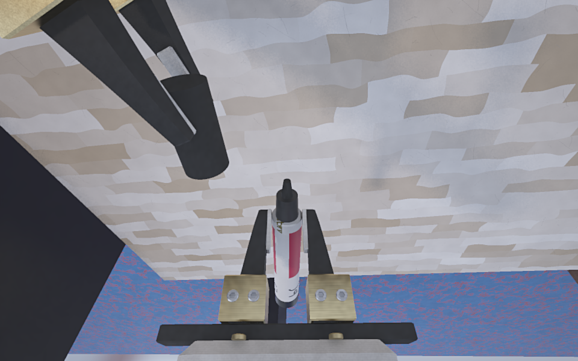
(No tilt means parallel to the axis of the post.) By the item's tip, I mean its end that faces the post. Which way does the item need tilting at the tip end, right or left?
Left

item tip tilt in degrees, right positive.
5

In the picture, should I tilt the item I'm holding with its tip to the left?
Yes

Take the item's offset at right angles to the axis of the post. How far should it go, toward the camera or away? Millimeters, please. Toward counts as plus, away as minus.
-10.8 mm

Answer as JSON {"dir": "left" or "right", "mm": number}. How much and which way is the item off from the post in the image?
{"dir": "left", "mm": 32.0}

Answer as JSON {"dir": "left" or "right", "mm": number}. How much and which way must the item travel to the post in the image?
{"dir": "right", "mm": 32.0}

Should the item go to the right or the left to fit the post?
It should go to the right.
